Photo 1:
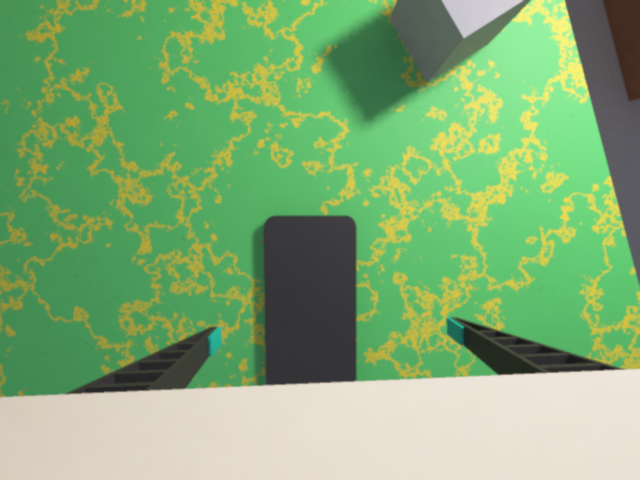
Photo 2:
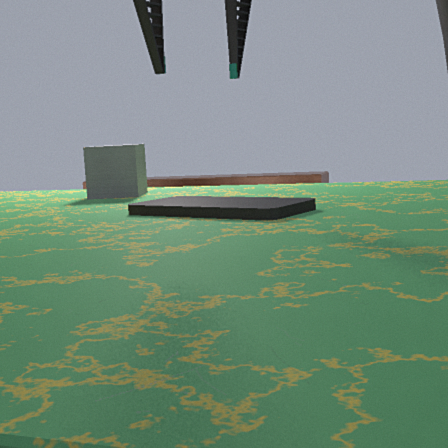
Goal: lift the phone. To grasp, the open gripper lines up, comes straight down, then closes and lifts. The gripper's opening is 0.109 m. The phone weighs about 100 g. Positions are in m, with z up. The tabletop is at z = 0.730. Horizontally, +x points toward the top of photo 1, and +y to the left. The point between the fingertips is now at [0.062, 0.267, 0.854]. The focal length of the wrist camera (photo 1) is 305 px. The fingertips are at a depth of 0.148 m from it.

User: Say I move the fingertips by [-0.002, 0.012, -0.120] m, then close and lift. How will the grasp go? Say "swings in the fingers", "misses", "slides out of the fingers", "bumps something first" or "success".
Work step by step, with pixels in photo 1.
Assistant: Open fingertips: [249, 288] and [373, 283]
Their height above the table: 0.004 m
Way in: clear.
The fingers overlap it by 0.006 m from their tips.
Width at the pads: 0.078 m
Once gripped, the pads press on it head-on.
Weight: about 100 g
Center of mass: [310, 309], 0.020 m horizontally from the middle of where it's gripped
The pads can hold that.
Answer: success
